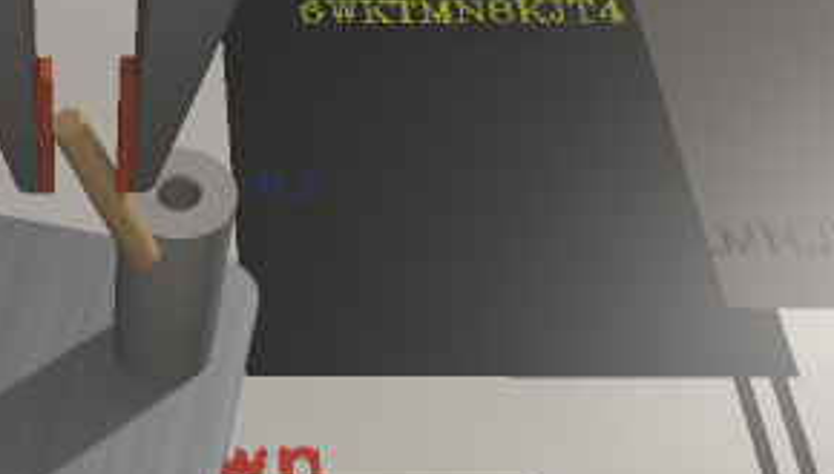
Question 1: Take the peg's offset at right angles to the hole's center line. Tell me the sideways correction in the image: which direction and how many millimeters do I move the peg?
Right, 4.2 mm

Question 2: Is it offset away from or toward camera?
Toward

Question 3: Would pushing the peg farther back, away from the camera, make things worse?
No

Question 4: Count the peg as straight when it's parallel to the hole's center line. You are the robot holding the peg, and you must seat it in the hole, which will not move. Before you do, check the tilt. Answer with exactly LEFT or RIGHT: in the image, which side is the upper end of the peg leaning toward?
LEFT

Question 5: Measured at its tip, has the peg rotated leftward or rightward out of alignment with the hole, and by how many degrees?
Rightward, 21.1°

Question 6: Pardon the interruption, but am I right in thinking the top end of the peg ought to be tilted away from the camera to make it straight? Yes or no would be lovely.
Yes

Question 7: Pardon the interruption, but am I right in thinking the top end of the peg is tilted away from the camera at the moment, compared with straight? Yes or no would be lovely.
No

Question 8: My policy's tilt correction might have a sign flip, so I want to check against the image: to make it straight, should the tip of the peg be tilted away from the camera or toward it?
The tip should be tilted toward the camera.
